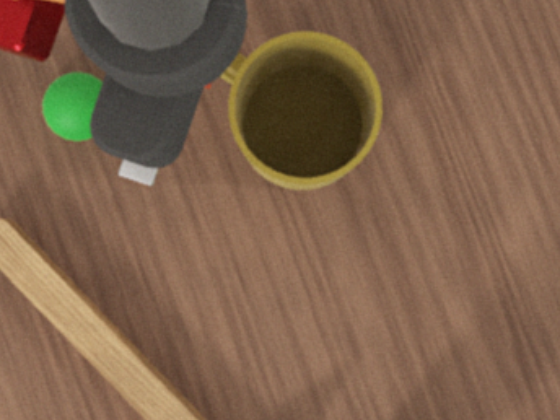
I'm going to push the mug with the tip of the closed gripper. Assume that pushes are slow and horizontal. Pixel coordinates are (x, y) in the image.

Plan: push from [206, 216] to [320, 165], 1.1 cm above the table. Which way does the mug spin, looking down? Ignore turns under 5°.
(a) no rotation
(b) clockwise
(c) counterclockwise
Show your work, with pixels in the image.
In the image, it goes mostly right.
The center of mass is at [295, 113]. Projected to the push's height, it's at [295, 118].
The push's line passes below the center of mass.
Pushing right, below the center of mass, turns it counterclockwise.
Answer: c
